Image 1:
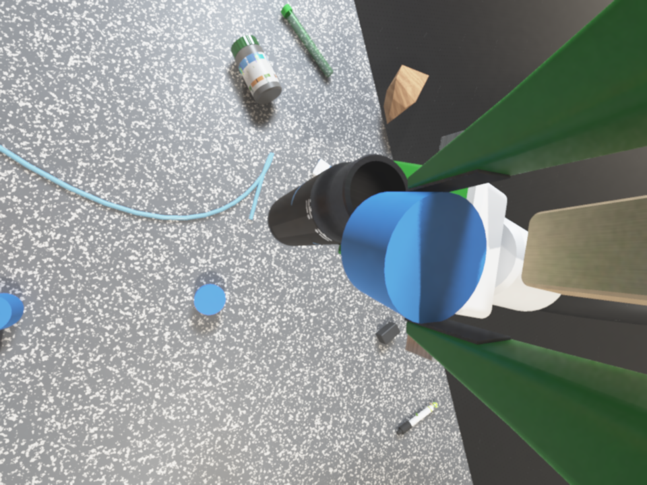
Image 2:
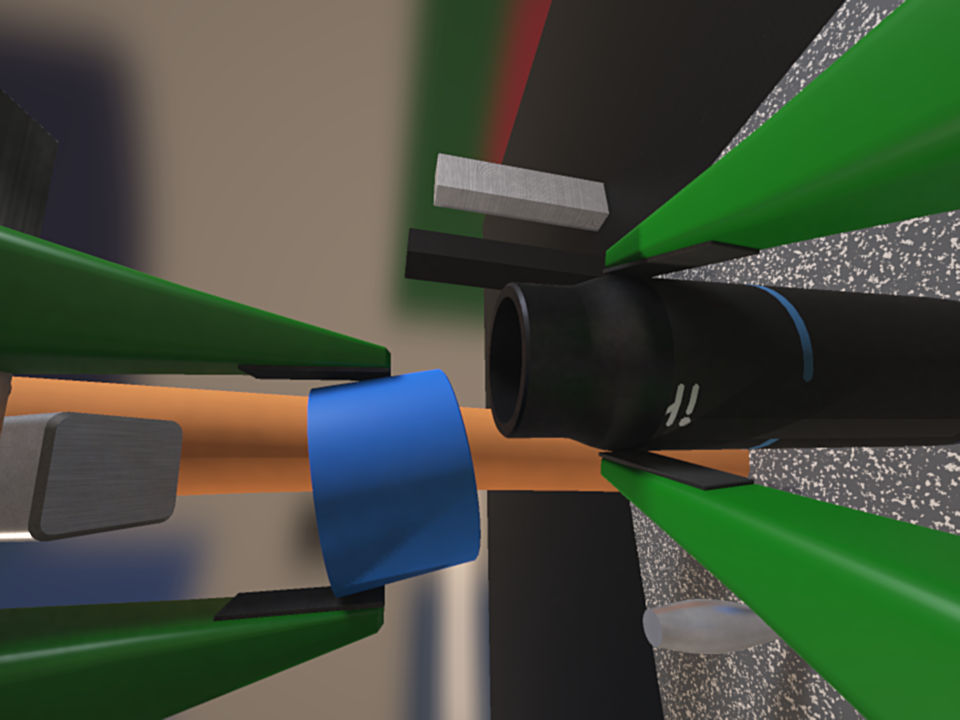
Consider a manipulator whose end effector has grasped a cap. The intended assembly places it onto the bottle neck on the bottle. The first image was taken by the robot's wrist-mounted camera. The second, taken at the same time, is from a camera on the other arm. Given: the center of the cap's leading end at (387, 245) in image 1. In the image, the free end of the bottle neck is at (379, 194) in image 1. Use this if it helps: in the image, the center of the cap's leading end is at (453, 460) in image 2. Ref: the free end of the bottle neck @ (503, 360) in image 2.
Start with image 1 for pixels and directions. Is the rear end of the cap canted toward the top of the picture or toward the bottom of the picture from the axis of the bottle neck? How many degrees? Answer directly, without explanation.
Down, 10 degrees

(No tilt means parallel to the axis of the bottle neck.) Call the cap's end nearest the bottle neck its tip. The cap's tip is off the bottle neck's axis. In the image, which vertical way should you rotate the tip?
Down

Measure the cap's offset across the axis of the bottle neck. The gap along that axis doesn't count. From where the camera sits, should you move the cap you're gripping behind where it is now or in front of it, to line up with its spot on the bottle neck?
Behind

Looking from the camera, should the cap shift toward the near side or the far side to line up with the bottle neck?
Far side

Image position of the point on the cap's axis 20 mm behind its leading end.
(431, 257)

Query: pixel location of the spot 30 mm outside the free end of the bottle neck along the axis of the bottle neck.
(441, 175)

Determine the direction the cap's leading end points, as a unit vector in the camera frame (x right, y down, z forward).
[-0.41, -0.16, 0.90]

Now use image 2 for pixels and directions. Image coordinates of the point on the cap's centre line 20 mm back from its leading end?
(345, 483)

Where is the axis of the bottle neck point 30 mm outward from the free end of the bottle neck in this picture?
(344, 355)

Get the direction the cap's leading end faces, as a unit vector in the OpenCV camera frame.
[0.96, -0.14, 0.25]

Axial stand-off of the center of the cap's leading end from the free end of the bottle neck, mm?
9 mm

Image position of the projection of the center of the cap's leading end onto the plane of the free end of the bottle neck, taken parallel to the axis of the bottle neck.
(502, 459)

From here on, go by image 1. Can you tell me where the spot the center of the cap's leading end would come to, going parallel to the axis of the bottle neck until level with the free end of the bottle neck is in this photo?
(372, 245)
